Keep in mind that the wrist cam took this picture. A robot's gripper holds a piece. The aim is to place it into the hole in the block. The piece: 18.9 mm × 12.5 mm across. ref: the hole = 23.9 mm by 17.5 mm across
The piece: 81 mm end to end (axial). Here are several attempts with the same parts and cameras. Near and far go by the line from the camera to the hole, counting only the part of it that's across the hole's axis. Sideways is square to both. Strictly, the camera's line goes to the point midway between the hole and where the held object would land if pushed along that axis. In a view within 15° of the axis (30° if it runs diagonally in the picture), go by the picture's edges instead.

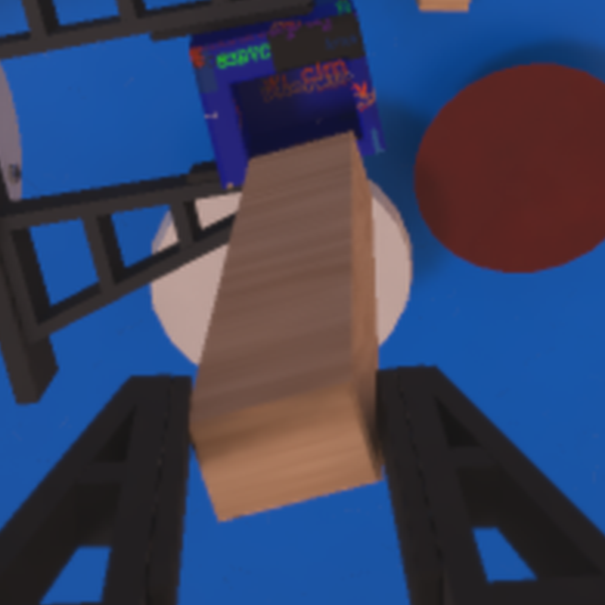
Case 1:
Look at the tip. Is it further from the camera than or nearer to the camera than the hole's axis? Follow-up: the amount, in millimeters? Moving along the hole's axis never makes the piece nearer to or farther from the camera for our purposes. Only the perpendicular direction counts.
Further, 2 mm
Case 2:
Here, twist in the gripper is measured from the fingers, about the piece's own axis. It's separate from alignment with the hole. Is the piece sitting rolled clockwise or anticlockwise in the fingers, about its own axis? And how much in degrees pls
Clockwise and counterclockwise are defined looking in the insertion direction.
Anticlockwise, 17°
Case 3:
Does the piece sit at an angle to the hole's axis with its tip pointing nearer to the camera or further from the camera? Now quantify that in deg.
0°
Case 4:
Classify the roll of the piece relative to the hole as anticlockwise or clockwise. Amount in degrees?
Anticlockwise, 4°
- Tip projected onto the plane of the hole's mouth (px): x=303, y=122

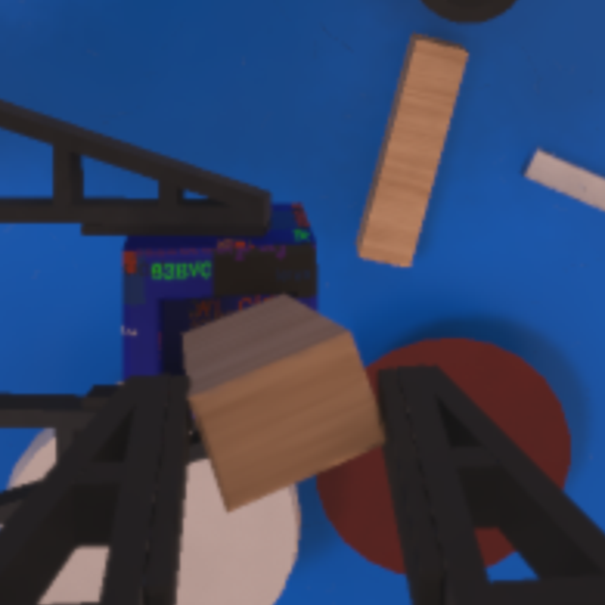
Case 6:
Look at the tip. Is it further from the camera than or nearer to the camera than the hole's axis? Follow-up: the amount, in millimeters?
0 mm
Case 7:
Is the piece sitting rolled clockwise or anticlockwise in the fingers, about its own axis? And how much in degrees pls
Anticlockwise, 19°
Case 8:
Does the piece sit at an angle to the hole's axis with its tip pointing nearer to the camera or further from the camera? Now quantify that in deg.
Further, 12°
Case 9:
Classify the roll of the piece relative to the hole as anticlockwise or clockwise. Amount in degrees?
Anticlockwise, 19°
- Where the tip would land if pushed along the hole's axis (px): x=244, y=343

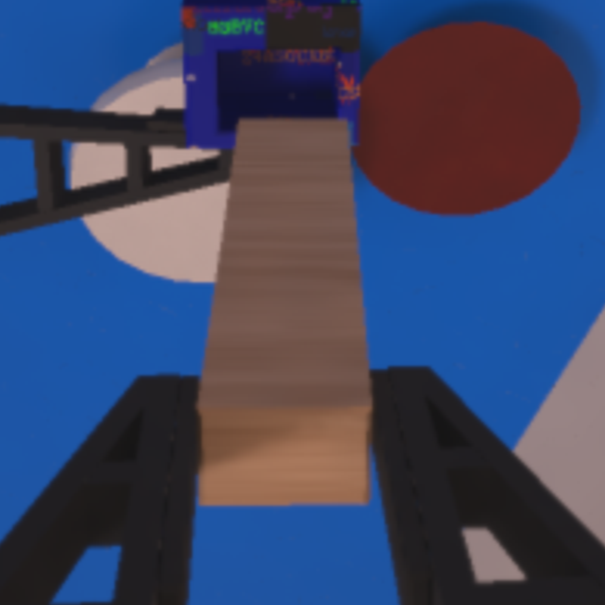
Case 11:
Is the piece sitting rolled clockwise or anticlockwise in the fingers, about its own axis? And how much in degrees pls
0°
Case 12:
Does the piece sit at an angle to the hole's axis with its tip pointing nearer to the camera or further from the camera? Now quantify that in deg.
Further, 4°
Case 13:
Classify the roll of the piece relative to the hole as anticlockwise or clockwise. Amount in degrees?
0°
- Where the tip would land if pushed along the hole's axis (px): x=288, y=91

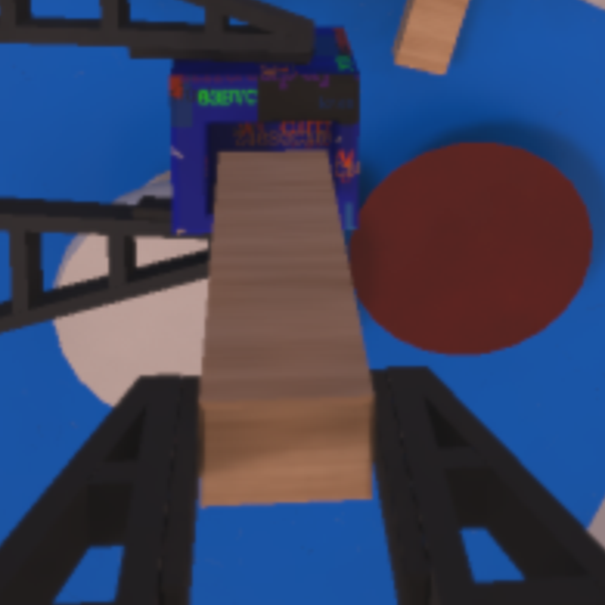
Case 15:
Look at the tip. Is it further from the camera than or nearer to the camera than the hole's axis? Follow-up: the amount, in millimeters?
0 mm
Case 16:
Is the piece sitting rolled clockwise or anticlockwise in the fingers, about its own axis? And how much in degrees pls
0°
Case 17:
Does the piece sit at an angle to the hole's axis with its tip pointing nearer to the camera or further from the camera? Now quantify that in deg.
0°
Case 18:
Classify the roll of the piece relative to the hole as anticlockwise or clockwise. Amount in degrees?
0°
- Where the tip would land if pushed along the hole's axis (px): x=272, y=168

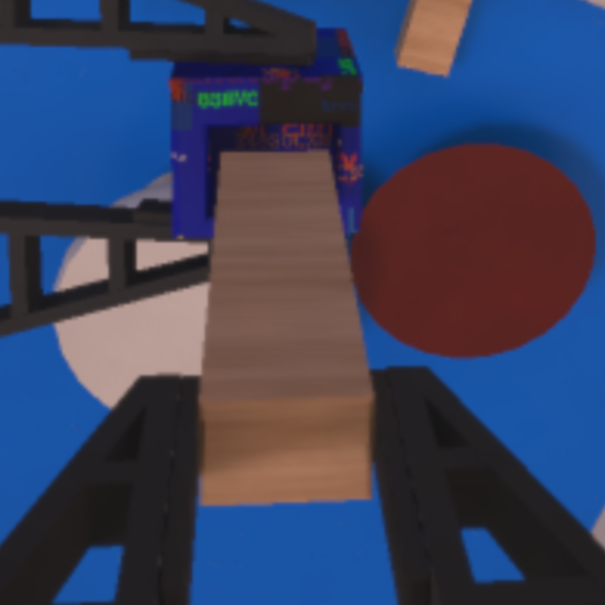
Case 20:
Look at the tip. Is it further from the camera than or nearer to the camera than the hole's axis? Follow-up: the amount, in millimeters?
0 mm
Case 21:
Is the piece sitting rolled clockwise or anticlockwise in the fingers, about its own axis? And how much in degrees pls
0°
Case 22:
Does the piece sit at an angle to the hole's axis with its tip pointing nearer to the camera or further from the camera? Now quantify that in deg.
0°
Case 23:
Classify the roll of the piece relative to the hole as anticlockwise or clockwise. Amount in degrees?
0°
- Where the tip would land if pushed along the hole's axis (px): x=274, y=173

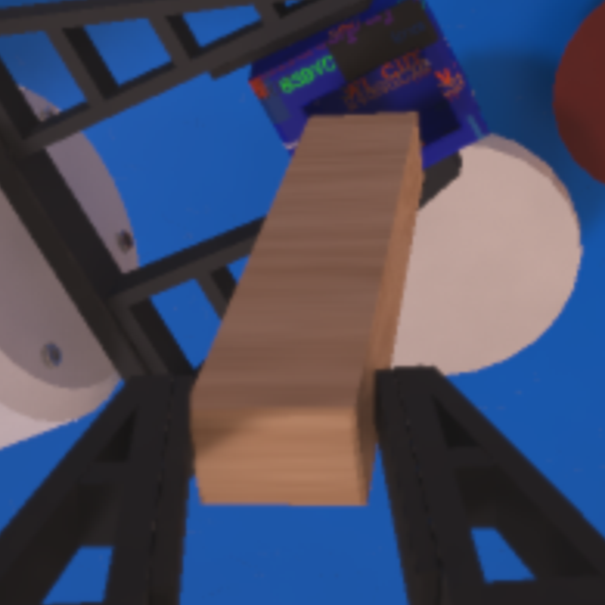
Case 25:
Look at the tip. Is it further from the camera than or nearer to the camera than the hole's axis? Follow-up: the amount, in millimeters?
Further, 1 mm
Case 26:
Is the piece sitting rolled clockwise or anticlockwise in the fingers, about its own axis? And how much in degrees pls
Anticlockwise, 7°
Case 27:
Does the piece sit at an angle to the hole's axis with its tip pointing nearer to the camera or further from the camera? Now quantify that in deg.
Nearer, 3°
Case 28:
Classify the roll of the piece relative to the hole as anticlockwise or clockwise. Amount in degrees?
Clockwise, 22°
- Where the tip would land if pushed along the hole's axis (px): x=364, y=128

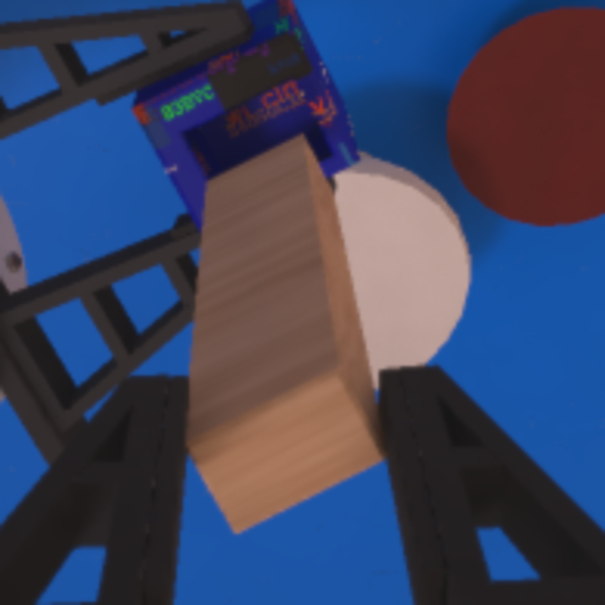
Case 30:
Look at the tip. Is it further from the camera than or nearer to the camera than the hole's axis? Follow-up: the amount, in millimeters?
Further, 1 mm
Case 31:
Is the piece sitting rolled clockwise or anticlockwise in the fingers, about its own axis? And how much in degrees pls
Anticlockwise, 26°
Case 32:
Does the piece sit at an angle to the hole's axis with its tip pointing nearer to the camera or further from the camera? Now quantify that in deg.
Further, 1°
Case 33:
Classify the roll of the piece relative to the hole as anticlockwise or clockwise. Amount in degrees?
0°
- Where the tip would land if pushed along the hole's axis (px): x=268, y=149

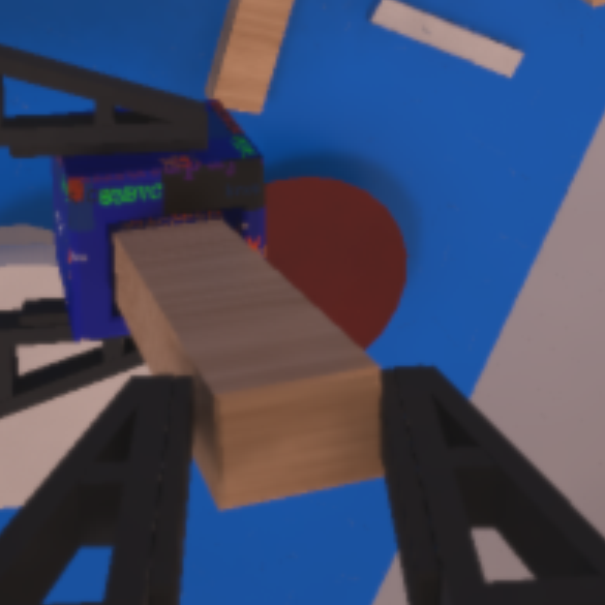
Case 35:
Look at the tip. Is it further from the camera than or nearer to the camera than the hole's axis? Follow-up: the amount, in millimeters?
Nearer, 2 mm
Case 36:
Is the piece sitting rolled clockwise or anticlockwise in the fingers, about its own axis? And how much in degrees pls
Anticlockwise, 3°
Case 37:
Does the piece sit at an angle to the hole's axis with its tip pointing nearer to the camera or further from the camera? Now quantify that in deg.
Further, 9°
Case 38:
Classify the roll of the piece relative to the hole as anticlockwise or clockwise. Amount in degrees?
0°
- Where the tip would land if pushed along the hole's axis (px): x=167, y=255
